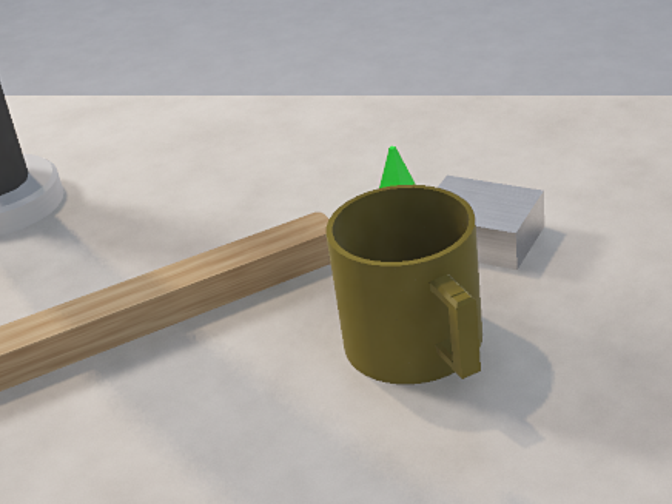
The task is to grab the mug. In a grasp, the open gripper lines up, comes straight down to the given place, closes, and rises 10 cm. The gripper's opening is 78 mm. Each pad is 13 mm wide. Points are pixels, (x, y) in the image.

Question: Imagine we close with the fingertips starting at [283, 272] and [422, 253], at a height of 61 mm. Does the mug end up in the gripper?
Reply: Yes
